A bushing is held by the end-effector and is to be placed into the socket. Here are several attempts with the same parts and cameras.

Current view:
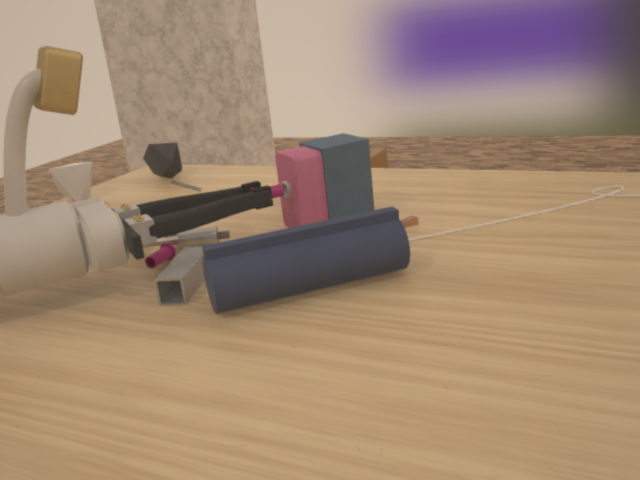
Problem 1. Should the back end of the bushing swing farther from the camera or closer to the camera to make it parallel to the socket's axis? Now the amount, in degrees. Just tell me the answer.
0 degrees
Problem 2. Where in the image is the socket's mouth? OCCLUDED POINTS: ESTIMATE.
[284, 189]
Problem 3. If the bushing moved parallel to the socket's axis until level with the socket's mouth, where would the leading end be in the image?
[288, 188]

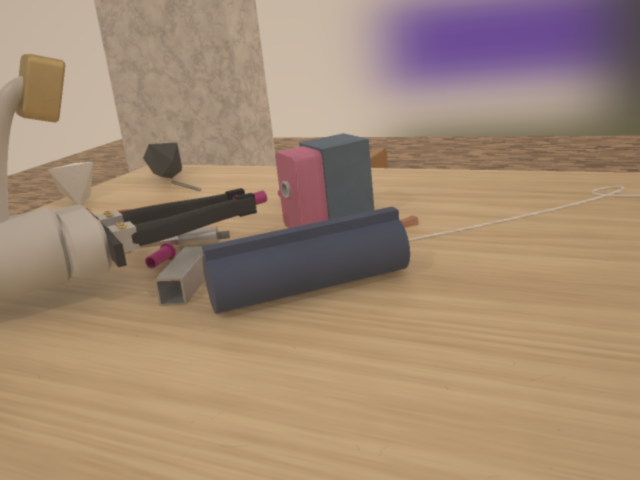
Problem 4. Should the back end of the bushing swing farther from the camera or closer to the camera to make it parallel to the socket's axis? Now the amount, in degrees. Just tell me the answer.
Farther, 7 degrees
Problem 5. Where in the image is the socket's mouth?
[284, 189]
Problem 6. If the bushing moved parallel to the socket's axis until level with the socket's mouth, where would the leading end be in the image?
[283, 191]

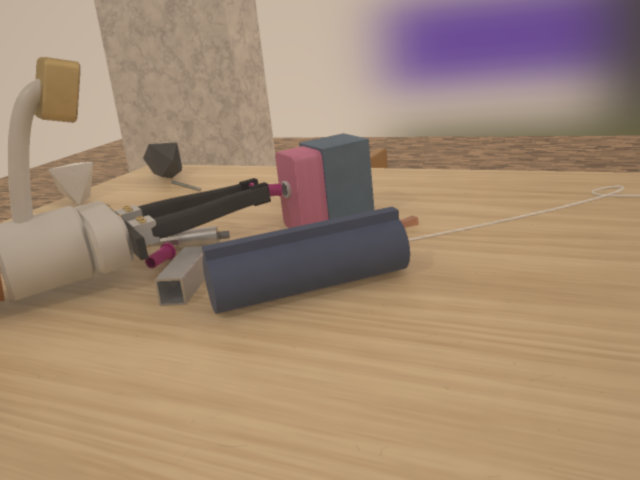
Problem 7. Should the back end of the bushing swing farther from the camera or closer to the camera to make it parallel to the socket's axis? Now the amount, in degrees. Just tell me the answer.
Closer, 6 degrees
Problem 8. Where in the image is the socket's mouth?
[284, 189]
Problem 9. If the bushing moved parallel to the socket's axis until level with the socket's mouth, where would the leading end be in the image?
[282, 189]

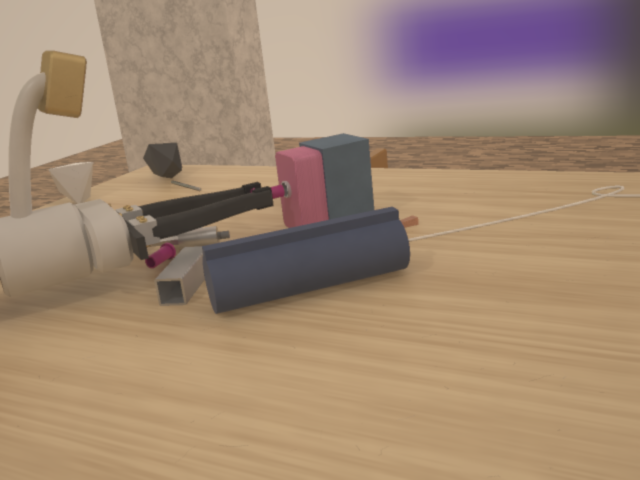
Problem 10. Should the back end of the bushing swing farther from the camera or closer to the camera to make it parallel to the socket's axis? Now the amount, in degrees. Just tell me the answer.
0 degrees
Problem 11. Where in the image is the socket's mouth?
[284, 189]
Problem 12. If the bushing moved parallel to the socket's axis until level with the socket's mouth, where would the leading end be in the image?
[284, 189]

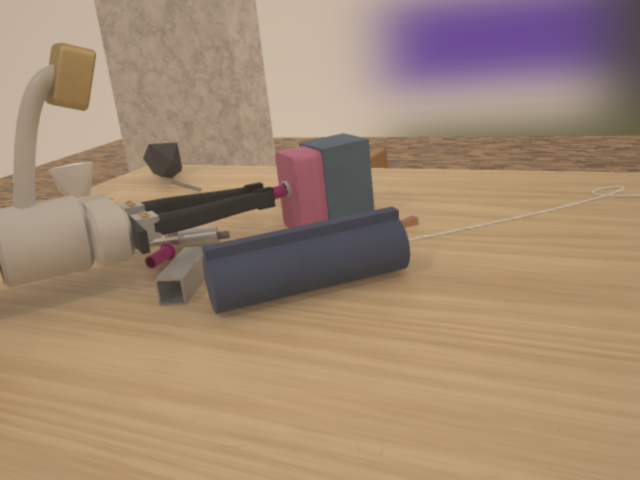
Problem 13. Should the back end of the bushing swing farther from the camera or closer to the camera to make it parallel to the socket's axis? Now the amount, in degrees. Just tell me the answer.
Closer, 1 degree
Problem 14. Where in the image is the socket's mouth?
[284, 189]
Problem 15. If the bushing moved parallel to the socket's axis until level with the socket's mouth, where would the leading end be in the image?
[283, 190]

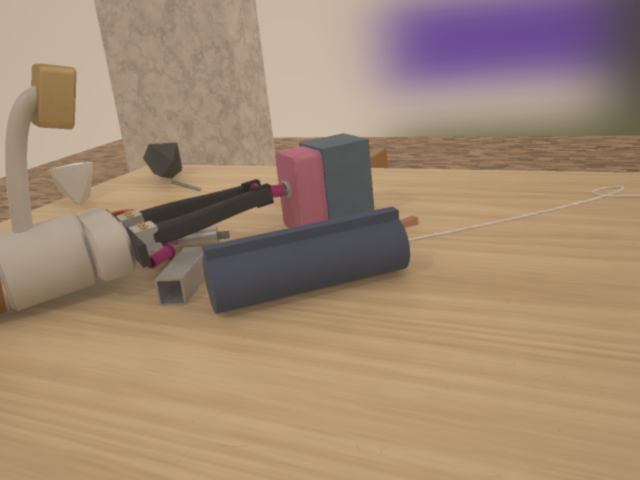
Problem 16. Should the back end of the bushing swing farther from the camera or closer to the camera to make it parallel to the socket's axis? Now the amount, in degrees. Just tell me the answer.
Farther, 4 degrees
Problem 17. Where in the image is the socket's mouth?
[284, 189]
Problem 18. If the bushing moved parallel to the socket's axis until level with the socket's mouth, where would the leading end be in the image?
[284, 189]

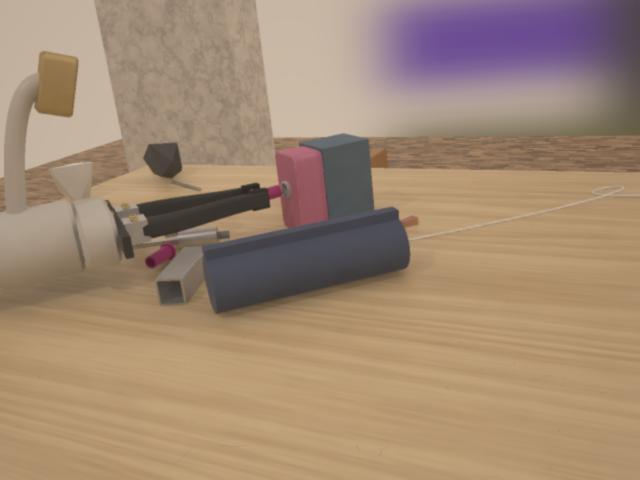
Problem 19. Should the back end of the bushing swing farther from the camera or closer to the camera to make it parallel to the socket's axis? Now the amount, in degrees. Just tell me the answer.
Farther, 6 degrees
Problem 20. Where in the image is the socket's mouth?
[284, 189]
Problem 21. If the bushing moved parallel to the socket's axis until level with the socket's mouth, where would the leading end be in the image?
[283, 189]
